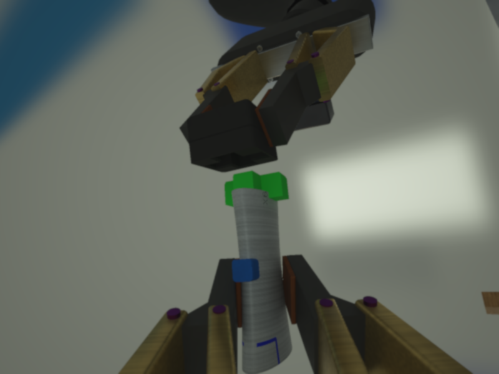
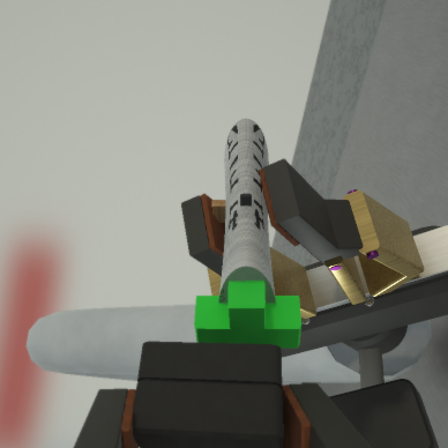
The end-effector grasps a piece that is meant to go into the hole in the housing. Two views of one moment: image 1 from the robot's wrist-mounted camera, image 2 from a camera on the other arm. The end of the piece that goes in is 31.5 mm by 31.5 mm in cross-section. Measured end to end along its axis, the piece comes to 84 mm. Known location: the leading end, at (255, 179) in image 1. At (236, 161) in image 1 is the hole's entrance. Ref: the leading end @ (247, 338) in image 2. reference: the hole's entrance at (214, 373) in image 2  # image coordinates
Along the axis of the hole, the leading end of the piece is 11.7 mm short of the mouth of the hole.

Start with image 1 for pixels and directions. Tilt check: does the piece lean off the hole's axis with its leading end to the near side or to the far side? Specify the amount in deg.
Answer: Far side, 5°
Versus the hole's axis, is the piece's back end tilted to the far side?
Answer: No
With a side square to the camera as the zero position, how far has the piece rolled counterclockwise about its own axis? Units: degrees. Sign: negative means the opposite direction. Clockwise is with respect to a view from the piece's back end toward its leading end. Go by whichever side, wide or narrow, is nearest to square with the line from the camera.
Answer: +22
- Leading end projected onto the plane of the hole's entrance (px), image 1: (252, 157)
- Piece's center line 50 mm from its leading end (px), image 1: (262, 277)
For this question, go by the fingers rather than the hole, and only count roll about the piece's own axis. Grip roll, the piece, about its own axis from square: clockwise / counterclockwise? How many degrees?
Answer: Counterclockwise, 26°
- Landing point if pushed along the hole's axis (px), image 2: (246, 374)
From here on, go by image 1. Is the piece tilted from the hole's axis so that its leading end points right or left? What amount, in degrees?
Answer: Right, 3°
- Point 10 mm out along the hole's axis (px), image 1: (239, 179)
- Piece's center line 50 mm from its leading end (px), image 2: (246, 223)
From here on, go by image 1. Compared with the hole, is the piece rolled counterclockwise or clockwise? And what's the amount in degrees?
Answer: 0°
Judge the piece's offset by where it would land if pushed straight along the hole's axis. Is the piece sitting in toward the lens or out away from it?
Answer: in
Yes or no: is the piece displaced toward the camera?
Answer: Yes
